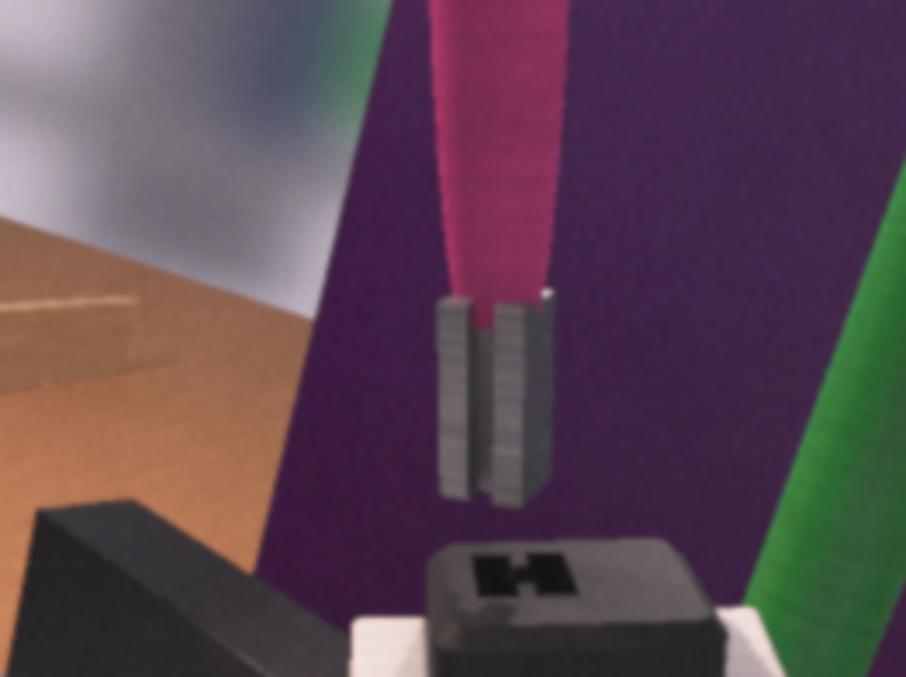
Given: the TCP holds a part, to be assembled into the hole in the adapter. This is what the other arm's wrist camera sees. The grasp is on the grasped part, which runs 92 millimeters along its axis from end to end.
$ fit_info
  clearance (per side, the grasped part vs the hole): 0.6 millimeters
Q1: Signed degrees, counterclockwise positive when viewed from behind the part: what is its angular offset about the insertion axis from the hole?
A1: -27
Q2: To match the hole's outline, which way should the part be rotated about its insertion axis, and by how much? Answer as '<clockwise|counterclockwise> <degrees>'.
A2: counterclockwise 27
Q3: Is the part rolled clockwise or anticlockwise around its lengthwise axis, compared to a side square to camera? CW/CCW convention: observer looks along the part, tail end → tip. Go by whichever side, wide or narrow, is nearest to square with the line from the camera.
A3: clockwise
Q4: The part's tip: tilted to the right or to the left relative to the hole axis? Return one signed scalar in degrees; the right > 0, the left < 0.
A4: 0
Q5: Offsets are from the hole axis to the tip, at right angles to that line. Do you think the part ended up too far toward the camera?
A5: No
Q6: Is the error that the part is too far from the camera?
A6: Yes
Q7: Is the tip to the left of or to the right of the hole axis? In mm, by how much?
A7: 2.8 mm left
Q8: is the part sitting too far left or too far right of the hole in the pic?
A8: too far left
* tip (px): [496, 488]
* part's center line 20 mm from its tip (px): [497, 304]
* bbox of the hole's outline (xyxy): [470, 552, 578, 597]
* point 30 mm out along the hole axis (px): [525, 296]
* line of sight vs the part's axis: 68°
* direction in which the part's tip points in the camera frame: [0.03, 0.95, 0.30]
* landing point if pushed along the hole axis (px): [496, 559]
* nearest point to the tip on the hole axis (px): [523, 501]
